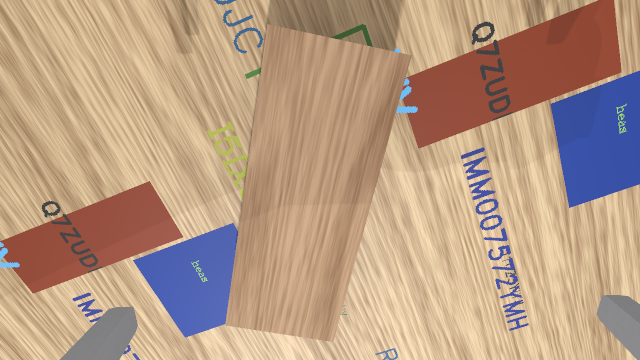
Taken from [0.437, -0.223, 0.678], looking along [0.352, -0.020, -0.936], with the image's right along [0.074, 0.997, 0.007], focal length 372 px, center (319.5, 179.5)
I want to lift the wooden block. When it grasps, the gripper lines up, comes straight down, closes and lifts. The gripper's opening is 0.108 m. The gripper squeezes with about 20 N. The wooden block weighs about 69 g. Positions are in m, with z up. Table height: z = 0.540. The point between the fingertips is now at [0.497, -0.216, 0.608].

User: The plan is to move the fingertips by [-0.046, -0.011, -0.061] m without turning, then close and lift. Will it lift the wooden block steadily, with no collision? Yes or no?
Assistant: Yes
